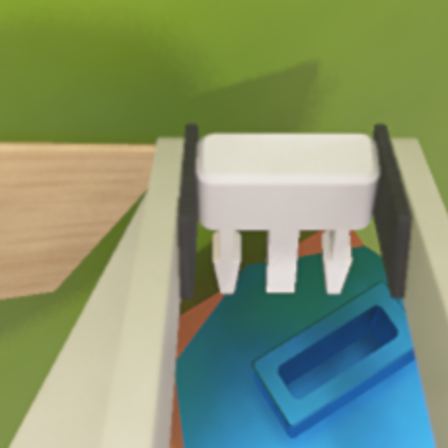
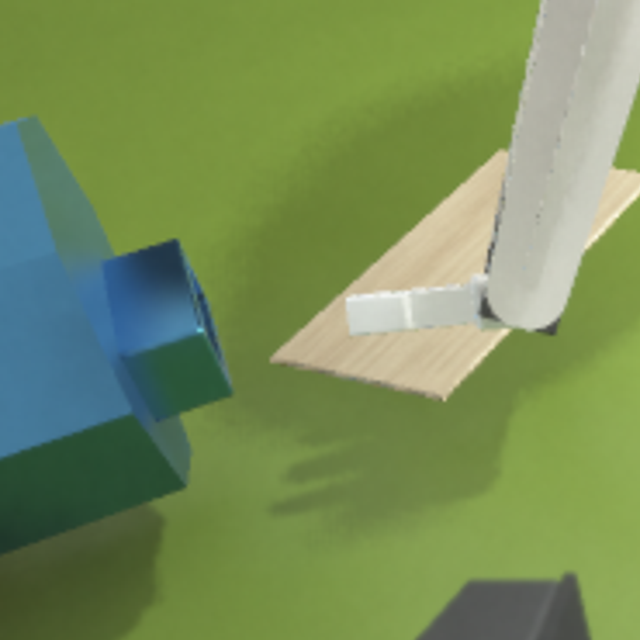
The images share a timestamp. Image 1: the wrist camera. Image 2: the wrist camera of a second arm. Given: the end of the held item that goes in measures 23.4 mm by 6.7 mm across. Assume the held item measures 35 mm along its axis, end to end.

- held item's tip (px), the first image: [279, 277]
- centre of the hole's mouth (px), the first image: [338, 351]
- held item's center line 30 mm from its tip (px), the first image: [286, 175]
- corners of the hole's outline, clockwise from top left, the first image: [274, 368], [378, 302], [401, 334], [296, 402]
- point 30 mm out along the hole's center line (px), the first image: [344, 307]
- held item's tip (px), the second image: [350, 315]
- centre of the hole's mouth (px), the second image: [205, 314]
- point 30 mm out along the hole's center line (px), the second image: [381, 256]
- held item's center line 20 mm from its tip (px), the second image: [465, 303]
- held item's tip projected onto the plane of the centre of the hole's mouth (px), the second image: [229, 356]
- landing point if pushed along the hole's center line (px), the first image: [281, 311]
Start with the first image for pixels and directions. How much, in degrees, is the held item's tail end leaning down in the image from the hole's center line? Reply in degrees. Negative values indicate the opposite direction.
-13
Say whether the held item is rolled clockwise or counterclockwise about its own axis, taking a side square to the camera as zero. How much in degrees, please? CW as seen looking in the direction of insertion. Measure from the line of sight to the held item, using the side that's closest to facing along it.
counterclockwise, 5°
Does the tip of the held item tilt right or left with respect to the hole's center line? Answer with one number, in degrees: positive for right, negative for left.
-3
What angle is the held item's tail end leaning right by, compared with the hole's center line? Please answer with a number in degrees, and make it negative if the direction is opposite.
+3
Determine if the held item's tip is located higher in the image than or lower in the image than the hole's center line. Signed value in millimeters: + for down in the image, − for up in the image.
-8.1
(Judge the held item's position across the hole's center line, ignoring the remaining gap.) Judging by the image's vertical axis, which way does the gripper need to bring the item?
Down
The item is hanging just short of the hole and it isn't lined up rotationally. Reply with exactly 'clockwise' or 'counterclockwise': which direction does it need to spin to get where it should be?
counterclockwise
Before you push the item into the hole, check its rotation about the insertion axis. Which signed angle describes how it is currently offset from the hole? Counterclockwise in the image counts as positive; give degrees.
-31°
